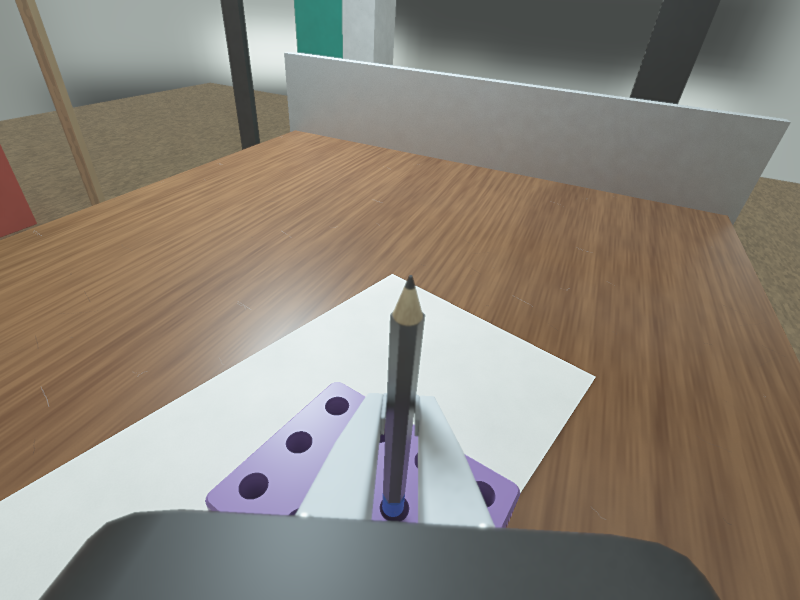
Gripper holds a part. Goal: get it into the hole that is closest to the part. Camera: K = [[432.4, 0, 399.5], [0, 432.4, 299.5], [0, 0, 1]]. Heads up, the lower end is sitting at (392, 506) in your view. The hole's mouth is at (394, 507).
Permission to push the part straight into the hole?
No. Tilt the part's top 5° further from the camera, pivoting on its lower end. Then guide it straight in.

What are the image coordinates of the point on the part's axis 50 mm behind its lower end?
(397, 451)

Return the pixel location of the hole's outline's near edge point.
(392, 522)

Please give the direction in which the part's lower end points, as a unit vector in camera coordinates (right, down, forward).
[-0.04, 0.75, 0.66]

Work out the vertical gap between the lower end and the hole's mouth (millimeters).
0.5 mm

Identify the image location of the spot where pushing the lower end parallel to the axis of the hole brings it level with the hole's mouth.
(392, 507)
